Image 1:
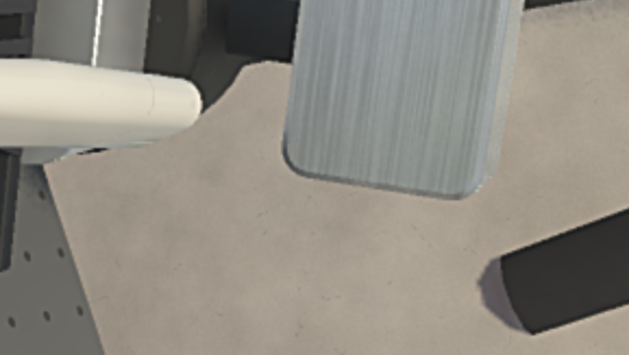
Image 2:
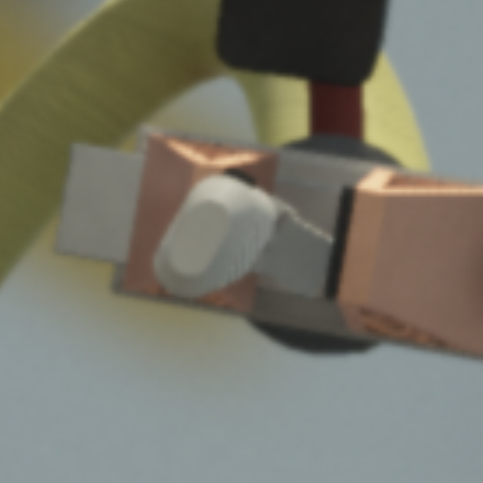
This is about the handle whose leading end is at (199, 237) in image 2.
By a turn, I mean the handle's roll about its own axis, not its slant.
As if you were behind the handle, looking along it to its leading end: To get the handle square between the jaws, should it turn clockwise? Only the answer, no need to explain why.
yes

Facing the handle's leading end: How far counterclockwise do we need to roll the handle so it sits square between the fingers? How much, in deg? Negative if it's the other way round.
+21
